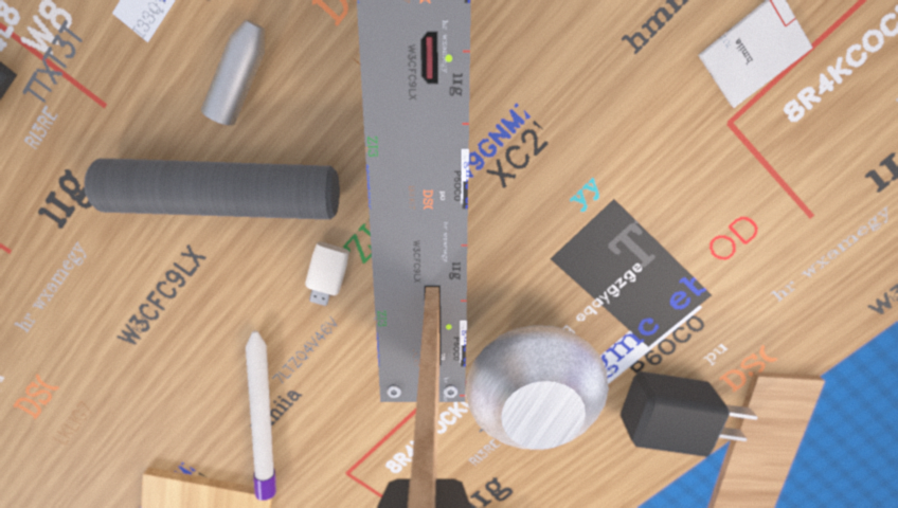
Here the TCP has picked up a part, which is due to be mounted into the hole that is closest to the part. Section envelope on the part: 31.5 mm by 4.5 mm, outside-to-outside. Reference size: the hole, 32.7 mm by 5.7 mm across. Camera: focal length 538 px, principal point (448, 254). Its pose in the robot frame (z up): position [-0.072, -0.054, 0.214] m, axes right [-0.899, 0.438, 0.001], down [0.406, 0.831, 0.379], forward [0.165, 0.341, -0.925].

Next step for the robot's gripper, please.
It's lined up and straight, so push it straight in.
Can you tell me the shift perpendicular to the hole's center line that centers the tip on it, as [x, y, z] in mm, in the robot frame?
[0.0, -0.1, 0.0]
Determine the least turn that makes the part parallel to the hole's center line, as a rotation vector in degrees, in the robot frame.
[0, 0, 0]
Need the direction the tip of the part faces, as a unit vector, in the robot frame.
[0.00, 0.00, -1.00]
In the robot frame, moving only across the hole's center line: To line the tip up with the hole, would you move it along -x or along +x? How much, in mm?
0.0 mm
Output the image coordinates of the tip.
(432, 326)
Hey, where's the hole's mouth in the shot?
(432, 326)
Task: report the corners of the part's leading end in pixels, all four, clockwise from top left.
(425, 287), (438, 286), (439, 364), (427, 364)
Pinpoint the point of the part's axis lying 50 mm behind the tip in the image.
(428, 420)
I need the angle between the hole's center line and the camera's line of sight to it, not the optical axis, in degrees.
30 deg
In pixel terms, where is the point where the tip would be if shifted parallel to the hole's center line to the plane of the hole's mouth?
(432, 326)
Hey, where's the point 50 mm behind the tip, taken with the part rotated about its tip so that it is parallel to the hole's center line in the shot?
(428, 420)
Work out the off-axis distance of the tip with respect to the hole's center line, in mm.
0.1 mm
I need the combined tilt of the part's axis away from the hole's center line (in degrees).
0 deg
